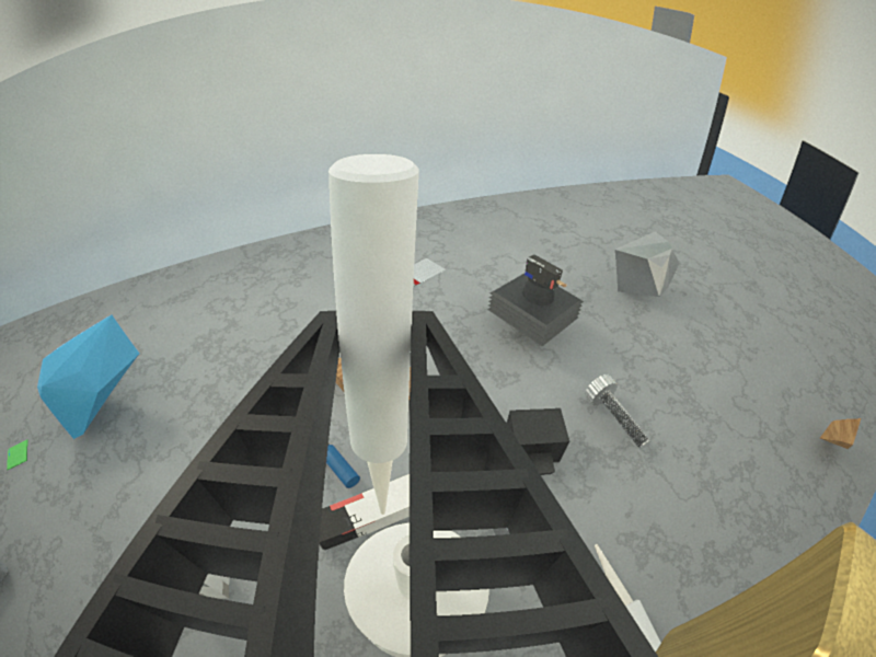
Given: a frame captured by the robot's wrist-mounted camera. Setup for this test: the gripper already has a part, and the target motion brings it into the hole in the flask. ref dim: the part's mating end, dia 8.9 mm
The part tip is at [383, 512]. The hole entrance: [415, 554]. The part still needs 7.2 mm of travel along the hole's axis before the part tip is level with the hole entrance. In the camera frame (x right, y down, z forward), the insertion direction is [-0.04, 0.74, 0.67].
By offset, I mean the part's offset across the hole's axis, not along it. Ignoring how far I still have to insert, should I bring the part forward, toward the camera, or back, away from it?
I should bring it forward.
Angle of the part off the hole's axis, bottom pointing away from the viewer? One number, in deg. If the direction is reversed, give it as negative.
-4
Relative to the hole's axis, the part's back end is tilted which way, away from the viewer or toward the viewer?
away
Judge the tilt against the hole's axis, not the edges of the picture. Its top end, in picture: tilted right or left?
right
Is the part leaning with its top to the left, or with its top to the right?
Top to the right
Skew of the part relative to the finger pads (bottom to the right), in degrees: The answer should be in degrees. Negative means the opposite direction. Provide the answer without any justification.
-2
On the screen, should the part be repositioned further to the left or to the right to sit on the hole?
It should be repositioned further to the right.
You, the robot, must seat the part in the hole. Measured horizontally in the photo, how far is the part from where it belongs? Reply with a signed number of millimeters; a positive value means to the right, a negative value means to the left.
-9.4 mm
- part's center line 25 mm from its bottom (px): [380, 474]
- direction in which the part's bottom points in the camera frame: [-0.07, 0.80, 0.60]
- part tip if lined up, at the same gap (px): [415, 548]
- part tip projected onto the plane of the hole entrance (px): [384, 520]
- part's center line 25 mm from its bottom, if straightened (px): [377, 480]
